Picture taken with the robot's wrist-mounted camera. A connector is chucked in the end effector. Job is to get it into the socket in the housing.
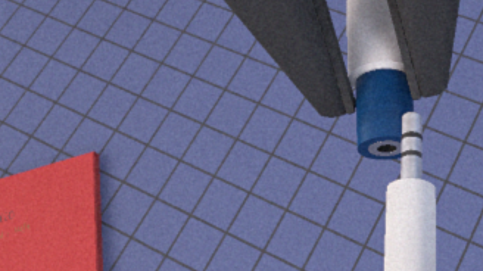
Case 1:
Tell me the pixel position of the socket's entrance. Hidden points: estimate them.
[386, 148]
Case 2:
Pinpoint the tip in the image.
[412, 115]
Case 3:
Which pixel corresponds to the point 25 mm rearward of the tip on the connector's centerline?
[410, 254]
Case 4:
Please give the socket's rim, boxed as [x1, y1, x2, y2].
[376, 144, 396, 152]
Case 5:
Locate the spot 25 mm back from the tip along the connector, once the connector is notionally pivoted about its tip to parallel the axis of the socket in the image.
[421, 259]
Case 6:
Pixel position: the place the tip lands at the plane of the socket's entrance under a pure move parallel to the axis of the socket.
[410, 96]
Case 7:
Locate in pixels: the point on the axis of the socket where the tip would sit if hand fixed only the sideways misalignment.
[387, 165]
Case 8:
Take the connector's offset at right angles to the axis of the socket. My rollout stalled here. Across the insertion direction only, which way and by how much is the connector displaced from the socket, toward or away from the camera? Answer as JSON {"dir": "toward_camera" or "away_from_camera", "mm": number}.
{"dir": "toward_camera", "mm": 22.3}
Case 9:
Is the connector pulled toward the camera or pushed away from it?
pulled
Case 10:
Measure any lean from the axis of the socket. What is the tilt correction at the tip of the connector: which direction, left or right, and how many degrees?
Left, 4.1°
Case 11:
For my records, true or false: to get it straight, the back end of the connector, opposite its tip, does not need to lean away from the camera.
False
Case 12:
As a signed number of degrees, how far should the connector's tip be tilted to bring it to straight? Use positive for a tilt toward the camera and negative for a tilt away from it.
+5.4°
